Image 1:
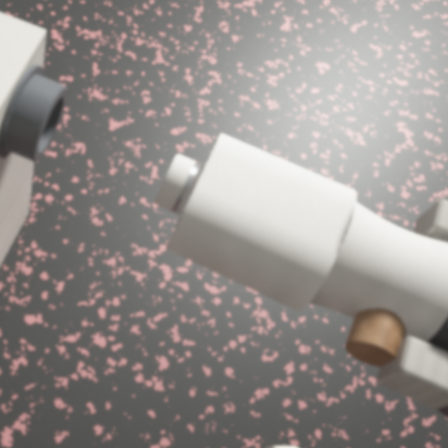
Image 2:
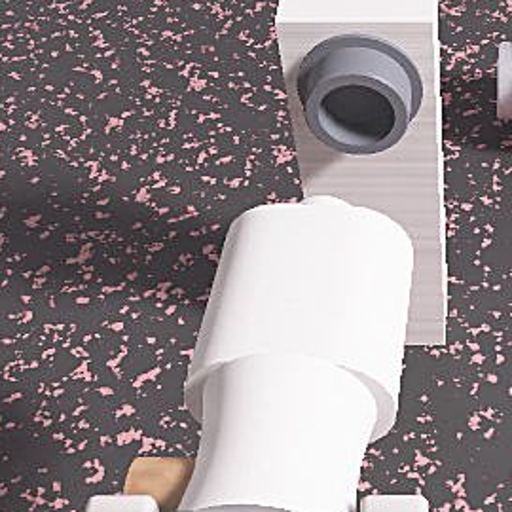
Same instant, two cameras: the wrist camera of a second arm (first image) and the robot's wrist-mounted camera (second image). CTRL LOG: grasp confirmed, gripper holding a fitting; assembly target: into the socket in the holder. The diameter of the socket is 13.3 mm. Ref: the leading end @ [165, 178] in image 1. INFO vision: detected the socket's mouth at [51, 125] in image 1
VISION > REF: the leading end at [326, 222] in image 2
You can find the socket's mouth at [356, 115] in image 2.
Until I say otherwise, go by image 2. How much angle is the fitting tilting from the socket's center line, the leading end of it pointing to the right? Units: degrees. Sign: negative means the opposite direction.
2

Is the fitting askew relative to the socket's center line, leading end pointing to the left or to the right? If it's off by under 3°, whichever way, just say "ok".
ok

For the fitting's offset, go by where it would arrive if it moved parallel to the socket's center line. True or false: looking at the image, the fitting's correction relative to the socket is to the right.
True

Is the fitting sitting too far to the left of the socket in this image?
Yes

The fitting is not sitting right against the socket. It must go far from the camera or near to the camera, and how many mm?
Far from the camera, by 0.8 mm.

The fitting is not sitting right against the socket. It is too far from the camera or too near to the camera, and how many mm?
Too near to the camera, by 0.8 mm.
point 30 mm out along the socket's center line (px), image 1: [178, 177]
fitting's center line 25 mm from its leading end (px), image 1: [278, 229]
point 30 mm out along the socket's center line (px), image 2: [341, 239]
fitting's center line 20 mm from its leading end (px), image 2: [307, 321]
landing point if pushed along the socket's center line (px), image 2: [342, 109]
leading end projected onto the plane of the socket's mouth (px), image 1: [47, 129]
